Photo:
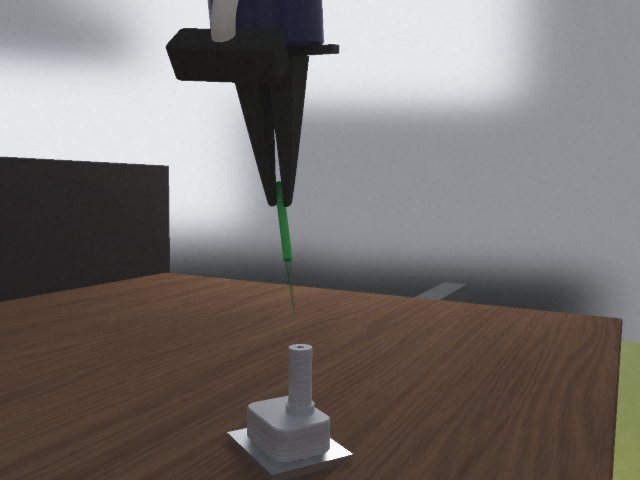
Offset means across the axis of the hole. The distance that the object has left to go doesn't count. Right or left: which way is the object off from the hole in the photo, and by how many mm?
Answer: Left, 4.3 mm

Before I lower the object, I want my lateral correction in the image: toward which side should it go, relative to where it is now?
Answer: The right.

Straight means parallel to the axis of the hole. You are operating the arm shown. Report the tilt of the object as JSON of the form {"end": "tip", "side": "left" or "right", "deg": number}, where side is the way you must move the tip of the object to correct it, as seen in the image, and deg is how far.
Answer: {"end": "tip", "side": "left", "deg": 7.5}

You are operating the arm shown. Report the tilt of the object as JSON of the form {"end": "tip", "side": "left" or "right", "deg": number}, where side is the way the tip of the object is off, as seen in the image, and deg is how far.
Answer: {"end": "tip", "side": "right", "deg": 7.5}

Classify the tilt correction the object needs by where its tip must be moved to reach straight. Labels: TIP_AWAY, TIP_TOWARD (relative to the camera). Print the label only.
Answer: TIP_AWAY

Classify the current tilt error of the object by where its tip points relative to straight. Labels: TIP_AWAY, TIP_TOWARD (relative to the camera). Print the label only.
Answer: TIP_TOWARD

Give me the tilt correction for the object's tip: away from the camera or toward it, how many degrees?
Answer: Away from the camera, 23.7°
